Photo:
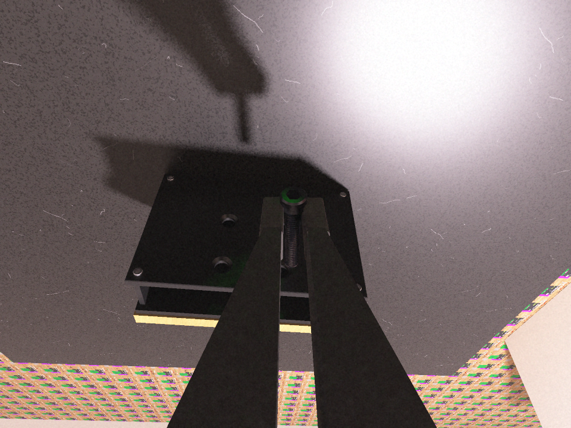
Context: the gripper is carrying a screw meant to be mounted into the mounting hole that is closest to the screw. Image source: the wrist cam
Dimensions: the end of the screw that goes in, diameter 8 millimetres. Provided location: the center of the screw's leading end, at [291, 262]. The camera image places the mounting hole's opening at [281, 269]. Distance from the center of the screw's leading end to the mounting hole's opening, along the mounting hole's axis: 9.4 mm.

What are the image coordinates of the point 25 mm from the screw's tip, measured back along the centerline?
[292, 232]

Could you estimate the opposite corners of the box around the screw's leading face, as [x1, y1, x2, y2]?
[284, 256, 298, 268]

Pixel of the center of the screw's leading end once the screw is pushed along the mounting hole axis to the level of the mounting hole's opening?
[289, 272]

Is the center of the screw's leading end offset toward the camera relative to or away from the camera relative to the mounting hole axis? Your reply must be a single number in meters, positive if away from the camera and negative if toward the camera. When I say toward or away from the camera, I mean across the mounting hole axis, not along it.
-0.0008

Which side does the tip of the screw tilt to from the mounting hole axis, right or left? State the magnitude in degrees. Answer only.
right, 6.4°

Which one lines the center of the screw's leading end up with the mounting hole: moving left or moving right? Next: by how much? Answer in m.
left, 0.0045 m
